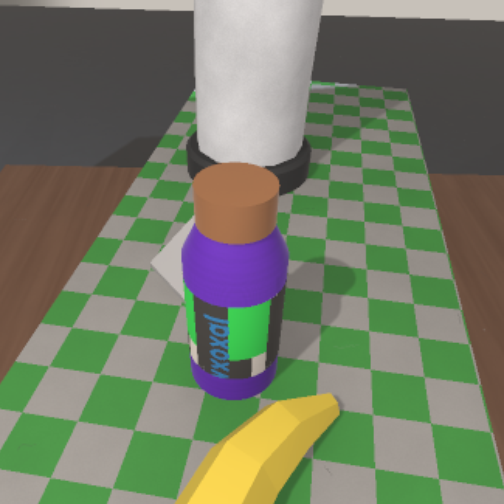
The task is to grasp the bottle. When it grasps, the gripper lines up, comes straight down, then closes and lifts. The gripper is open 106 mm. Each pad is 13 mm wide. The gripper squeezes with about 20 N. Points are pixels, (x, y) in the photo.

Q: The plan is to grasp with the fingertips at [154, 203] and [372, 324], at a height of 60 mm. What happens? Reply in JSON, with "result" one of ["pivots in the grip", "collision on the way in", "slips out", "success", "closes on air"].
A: {"result": "success"}
